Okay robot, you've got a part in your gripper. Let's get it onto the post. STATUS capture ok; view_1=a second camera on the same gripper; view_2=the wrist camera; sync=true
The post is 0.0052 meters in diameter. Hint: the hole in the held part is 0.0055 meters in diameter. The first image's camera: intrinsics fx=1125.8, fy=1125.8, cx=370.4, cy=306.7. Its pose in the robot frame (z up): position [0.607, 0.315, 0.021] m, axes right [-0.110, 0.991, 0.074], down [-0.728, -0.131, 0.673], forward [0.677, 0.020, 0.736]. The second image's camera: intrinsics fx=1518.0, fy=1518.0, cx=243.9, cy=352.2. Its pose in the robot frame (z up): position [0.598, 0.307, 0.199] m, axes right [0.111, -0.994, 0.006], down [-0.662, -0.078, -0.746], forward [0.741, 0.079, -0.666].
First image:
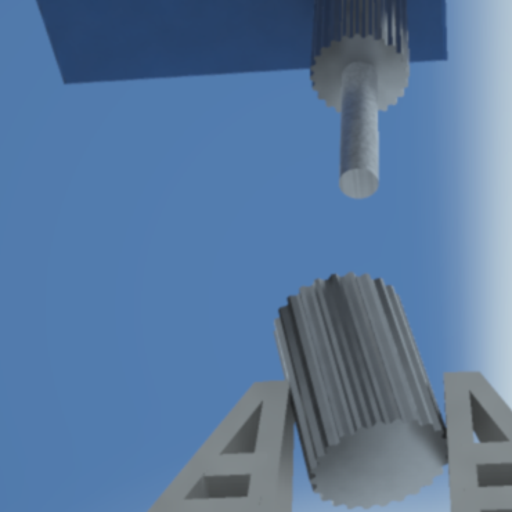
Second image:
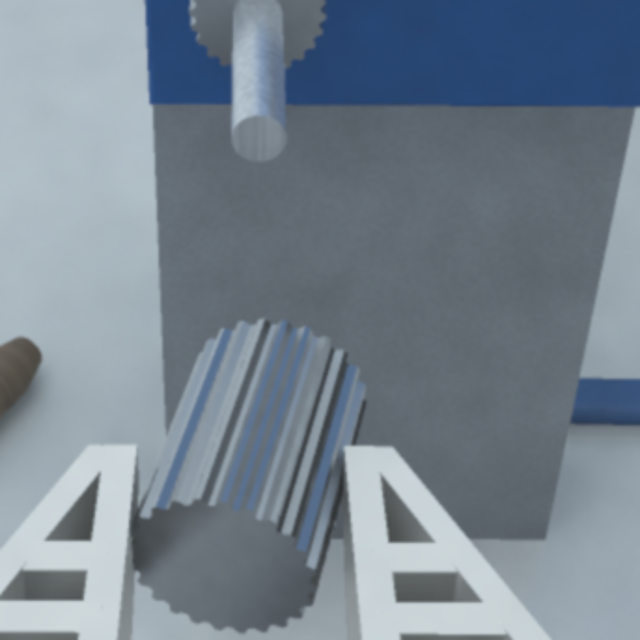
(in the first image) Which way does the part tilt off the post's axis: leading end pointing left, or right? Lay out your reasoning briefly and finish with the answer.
Leading end at (337, 319)
20 mm back along its center line: (381, 465)
If it were straight, that would be at (334, 471)
The difference has a component of 46.9 px right
At about 10.16 px/mm, that's 46.9 / 10.16 = 4.6 mm
Its rear end leans asin(4.6 / 20) = 13° that way, so its leading end points left
Answer: Left
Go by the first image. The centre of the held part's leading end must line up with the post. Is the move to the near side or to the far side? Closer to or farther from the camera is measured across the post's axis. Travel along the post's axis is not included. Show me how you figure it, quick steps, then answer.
The first image: leading end at (337, 319), post at (358, 183)
The second image: leading end at (280, 386), post at (259, 138)
Let g be the gap along the axis, d the offset away from the first image's camera, and s the offset to the right in the first image
s ≈ -2.2 mm
In the first image it looks 14.9 mm out along the axis: 0.66 g + 0.75 d + 0.01 s = 14.9
In the second image it looks 20.3 mm out along the axis: 0.56 g - 0.83 d - 0.1 s = 20.3
Solving: g = 28.4 mm, d = -5.1 mm
Answer: Far side
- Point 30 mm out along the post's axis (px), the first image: (357, 360)
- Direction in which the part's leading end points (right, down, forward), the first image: [-0.23, -0.71, 0.67]
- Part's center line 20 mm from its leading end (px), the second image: (221, 567)
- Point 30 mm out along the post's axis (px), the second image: (260, 350)
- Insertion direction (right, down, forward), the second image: [0.00, -0.67, 0.75]
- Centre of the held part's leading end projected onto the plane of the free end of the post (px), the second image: (275, 185)
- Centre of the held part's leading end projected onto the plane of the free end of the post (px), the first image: (342, 152)
